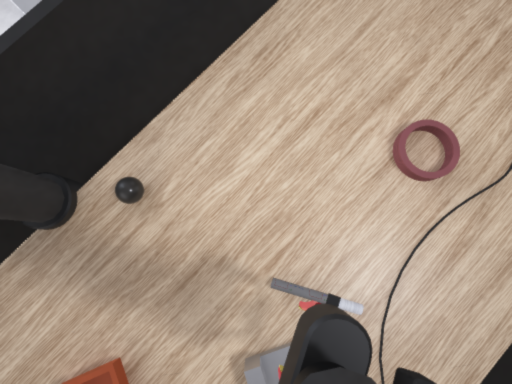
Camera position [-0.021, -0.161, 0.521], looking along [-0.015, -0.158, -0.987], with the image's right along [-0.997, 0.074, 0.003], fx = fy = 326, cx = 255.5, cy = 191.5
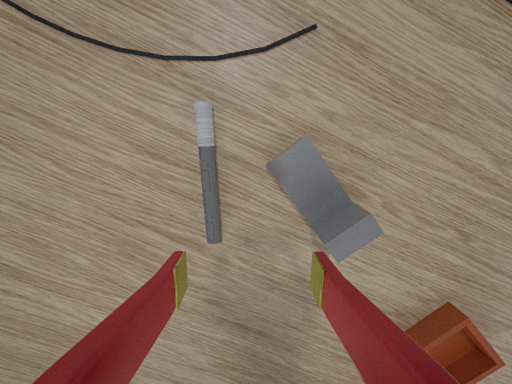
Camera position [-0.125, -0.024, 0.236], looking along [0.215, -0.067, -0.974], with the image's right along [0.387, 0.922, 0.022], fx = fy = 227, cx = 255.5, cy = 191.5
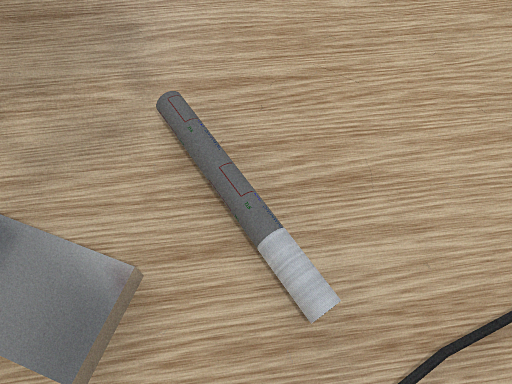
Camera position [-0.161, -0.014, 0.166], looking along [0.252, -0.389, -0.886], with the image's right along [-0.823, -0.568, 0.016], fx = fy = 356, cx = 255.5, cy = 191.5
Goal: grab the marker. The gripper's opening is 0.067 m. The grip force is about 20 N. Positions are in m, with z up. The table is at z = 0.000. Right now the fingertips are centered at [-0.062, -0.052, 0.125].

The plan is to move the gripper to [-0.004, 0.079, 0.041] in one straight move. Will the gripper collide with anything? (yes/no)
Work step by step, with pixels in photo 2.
Path of the gripper's tip: [249, 269] to [406, 219]
Height above the table: 0.125 m to 0.041 m
After 0.145 m, a finger hits the stepped steel block at [353, 234].
Answer: yes
